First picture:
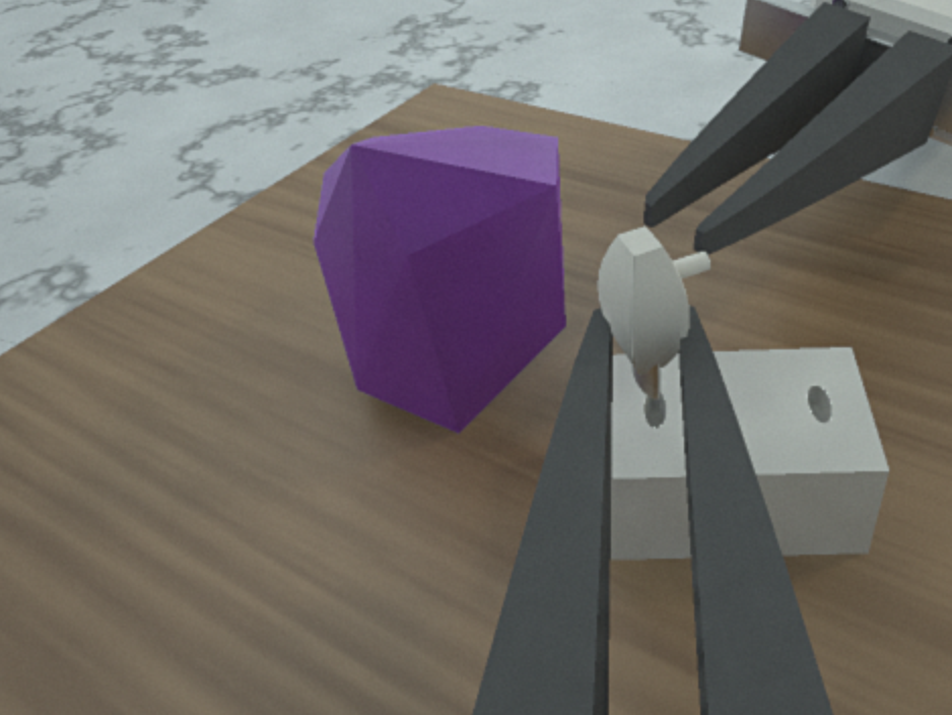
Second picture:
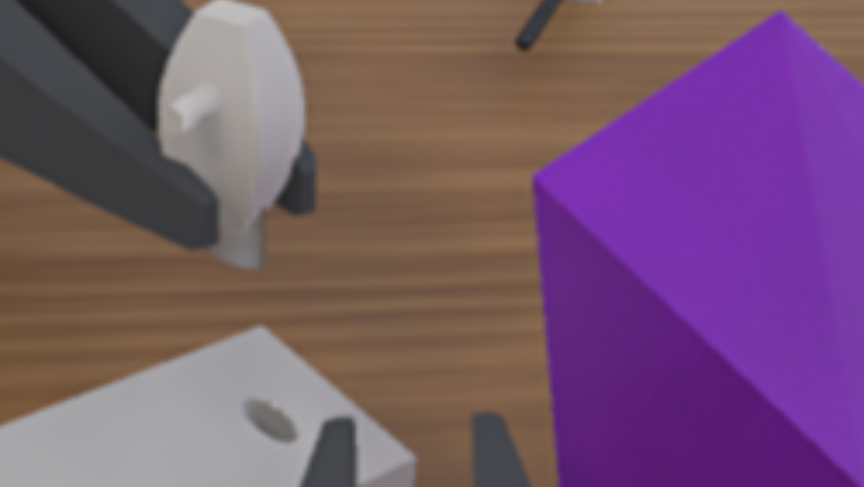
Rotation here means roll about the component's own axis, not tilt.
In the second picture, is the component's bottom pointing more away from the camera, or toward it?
Away
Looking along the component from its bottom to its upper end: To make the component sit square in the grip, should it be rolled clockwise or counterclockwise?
Counterclockwise
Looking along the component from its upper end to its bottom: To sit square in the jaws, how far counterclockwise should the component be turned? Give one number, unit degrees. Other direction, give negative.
-25
